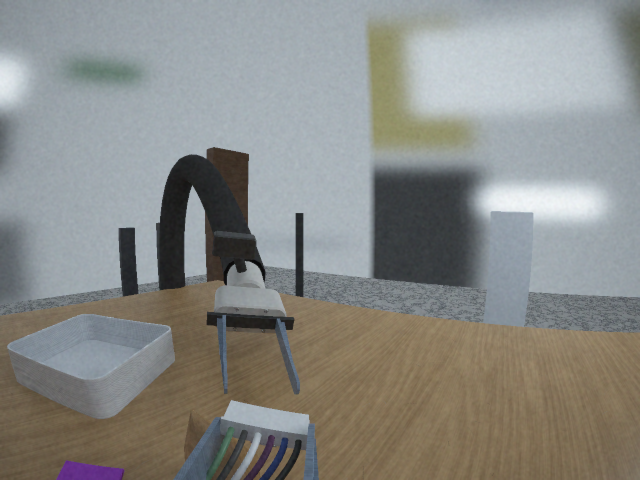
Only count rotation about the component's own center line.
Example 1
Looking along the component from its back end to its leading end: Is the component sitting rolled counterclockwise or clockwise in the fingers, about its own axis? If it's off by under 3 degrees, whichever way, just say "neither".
clockwise
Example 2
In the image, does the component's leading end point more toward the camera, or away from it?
away
